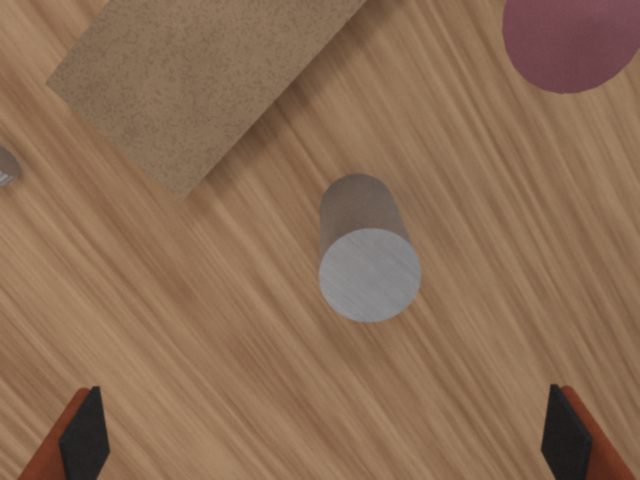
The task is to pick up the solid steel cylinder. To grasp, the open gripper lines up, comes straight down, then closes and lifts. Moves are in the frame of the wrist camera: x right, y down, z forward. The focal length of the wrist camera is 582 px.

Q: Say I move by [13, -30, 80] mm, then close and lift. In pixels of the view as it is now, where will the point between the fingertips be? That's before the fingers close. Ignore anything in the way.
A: [359, 269]

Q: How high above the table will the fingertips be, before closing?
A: 78 mm

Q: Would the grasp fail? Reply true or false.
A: false
